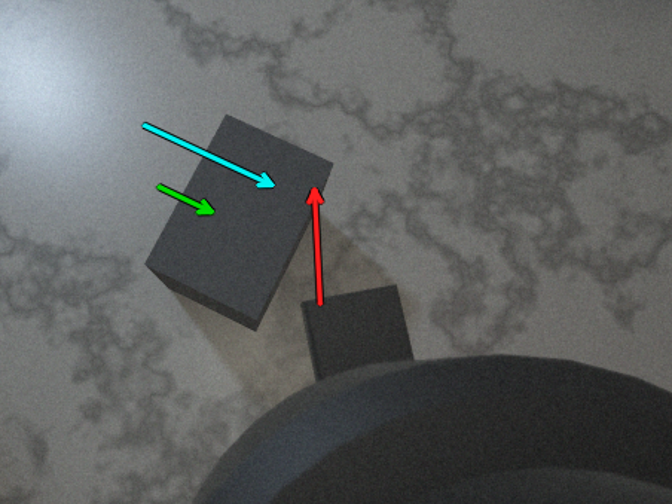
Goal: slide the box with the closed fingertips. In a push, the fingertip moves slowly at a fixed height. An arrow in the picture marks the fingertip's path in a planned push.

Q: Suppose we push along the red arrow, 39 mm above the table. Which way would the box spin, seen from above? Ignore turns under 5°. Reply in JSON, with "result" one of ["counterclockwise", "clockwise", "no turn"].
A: {"result": "counterclockwise"}
